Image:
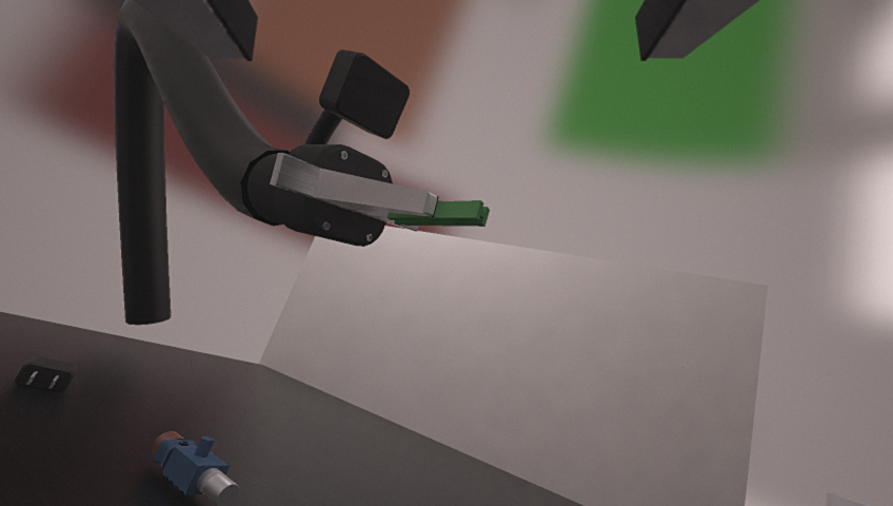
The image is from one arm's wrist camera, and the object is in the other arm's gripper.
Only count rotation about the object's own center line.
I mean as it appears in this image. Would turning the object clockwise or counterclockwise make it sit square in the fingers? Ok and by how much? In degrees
counterclockwise, 14 deg
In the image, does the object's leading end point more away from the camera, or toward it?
toward
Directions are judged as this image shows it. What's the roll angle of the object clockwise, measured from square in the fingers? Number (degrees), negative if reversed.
14
